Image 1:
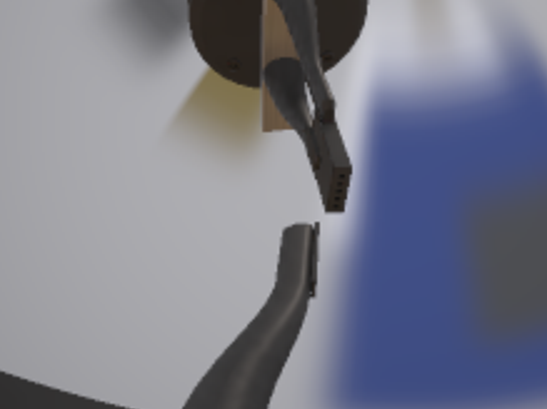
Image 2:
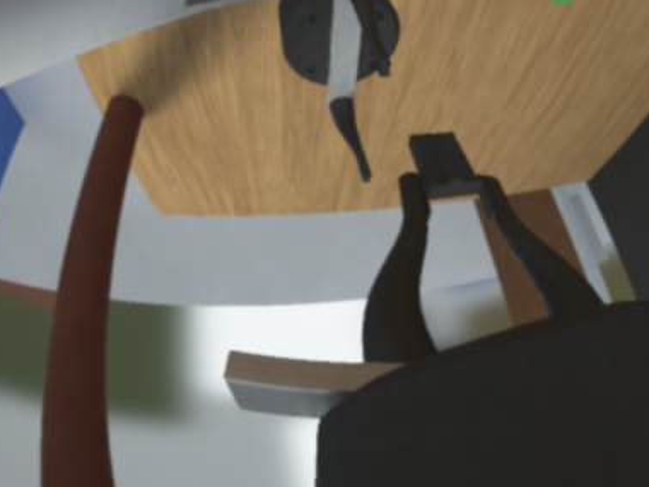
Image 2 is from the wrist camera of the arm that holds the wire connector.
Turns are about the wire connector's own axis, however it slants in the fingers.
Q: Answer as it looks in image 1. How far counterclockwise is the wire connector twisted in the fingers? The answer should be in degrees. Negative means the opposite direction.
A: -5
